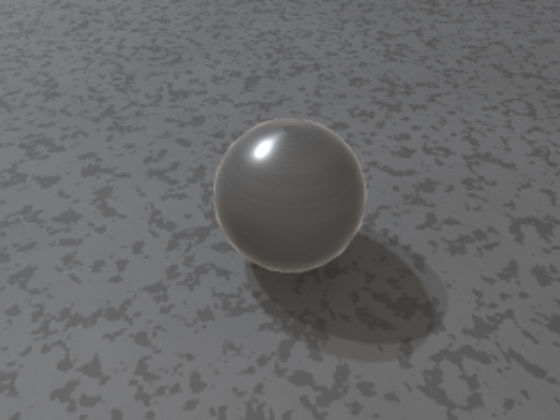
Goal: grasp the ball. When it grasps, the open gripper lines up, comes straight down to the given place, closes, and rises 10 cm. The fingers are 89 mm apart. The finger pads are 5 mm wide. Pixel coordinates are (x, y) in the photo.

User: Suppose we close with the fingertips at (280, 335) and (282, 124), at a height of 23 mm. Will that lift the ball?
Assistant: Yes.
